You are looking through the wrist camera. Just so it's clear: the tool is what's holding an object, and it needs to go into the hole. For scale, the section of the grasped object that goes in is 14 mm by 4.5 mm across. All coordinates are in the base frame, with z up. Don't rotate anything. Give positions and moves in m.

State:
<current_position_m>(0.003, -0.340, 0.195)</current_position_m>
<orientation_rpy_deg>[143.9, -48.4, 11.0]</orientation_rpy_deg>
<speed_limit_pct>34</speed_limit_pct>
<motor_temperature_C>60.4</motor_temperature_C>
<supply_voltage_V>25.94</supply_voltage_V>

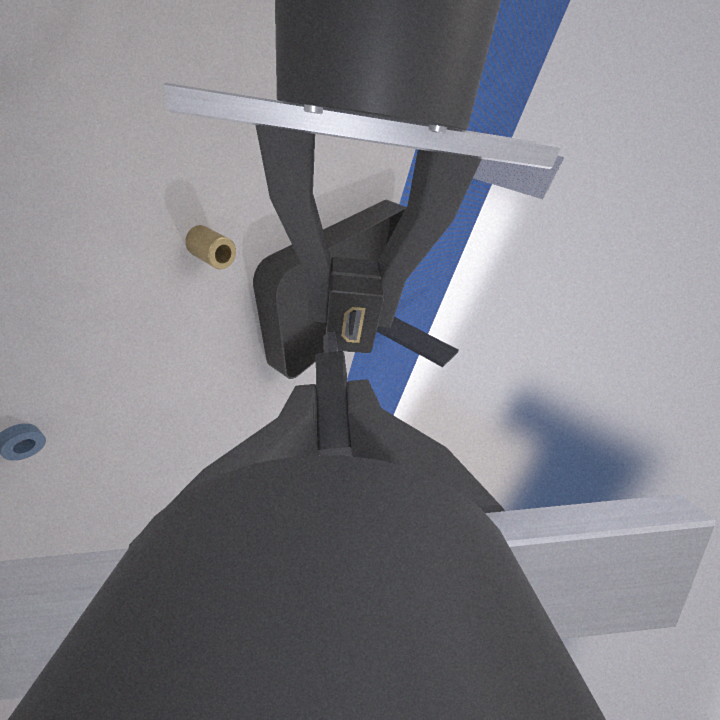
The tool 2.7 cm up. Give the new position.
(0.003, -0.340, 0.222)
